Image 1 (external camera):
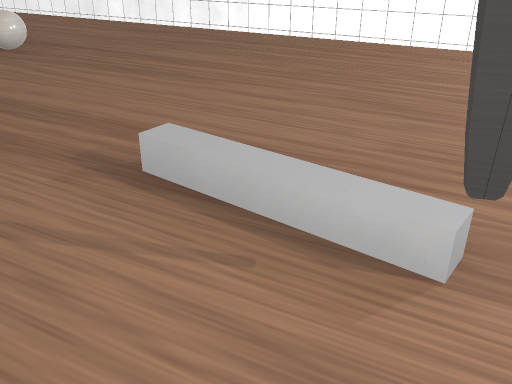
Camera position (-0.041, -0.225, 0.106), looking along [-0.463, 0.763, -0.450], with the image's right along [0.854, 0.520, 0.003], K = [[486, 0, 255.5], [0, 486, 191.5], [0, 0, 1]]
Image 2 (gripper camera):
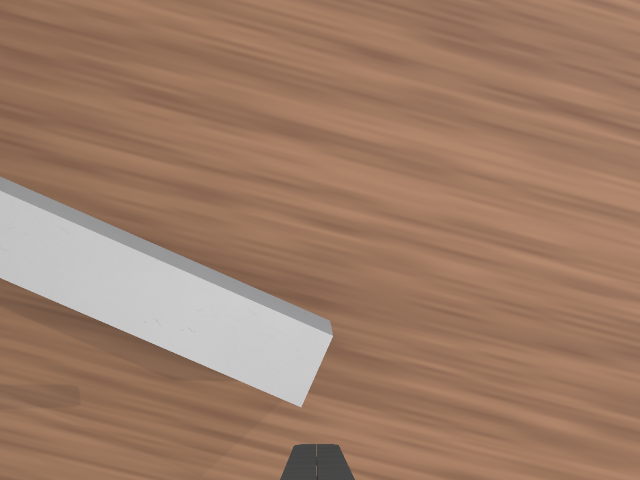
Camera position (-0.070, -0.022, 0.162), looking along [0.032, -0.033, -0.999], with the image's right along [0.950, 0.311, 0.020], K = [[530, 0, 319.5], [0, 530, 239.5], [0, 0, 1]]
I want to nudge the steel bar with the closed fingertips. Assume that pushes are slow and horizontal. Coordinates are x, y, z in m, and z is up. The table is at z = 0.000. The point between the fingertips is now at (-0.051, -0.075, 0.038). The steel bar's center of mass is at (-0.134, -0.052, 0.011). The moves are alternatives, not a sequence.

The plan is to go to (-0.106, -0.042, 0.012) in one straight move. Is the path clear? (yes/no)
no

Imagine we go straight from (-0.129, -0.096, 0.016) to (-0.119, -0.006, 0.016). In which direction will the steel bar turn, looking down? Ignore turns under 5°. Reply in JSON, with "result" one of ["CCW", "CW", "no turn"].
{"result": "CCW"}

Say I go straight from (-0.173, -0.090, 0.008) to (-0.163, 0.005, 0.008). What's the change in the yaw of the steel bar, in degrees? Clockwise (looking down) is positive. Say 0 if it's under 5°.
43

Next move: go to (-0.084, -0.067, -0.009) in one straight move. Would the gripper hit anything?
Yes

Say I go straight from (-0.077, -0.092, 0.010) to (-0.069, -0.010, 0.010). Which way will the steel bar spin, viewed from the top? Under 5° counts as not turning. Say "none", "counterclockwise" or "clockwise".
counterclockwise

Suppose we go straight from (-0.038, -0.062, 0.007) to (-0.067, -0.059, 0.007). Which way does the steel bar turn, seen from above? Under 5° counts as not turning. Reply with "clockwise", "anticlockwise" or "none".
none

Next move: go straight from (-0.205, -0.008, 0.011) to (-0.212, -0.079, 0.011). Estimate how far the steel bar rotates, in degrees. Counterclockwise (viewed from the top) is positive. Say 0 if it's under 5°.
25

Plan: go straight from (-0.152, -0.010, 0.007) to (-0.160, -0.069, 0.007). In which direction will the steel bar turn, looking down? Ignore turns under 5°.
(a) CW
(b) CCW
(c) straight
b

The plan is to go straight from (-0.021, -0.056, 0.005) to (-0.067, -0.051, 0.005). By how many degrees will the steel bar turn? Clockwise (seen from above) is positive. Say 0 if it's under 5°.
0

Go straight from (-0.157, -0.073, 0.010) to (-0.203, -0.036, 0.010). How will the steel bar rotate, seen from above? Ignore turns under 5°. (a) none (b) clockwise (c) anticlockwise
b

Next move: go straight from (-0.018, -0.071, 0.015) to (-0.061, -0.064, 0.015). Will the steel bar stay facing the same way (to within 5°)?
Yes.
